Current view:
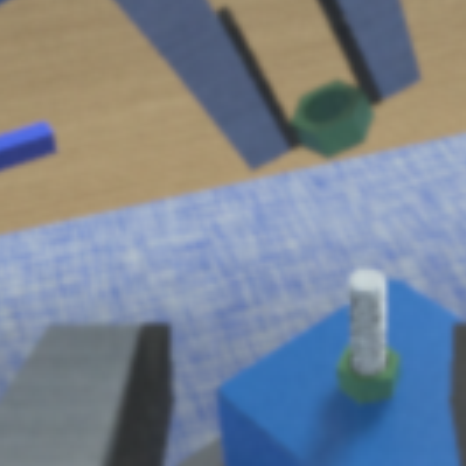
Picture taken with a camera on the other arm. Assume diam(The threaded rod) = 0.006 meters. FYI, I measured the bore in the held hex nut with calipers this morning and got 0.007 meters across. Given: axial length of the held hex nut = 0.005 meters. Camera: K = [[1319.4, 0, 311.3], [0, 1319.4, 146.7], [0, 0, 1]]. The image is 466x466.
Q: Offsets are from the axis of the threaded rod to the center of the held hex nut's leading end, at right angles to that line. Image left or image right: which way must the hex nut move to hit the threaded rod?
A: Image right
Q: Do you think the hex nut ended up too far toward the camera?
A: Yes
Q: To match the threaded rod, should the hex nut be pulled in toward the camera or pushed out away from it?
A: Pushed out
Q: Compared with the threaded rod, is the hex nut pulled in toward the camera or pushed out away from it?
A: Pulled in
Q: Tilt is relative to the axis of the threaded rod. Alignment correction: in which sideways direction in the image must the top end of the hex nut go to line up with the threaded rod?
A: Right
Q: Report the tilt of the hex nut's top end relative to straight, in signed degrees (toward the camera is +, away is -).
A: +7°
